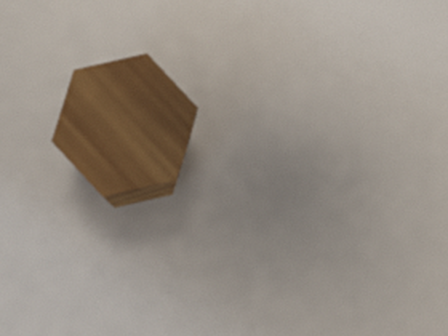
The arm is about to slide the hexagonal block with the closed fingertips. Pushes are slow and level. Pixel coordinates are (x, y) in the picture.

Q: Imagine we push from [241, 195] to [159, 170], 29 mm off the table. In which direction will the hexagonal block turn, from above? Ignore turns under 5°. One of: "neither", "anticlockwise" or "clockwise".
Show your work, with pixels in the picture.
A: In the picture, it goes mostly left.
The center of mass is at [128, 139]. Projected to the push's height, it's at [127, 134].
The push's line passes below the center of mass.
Pushing left, below the center of mass, turns it clockwise.
Answer: clockwise
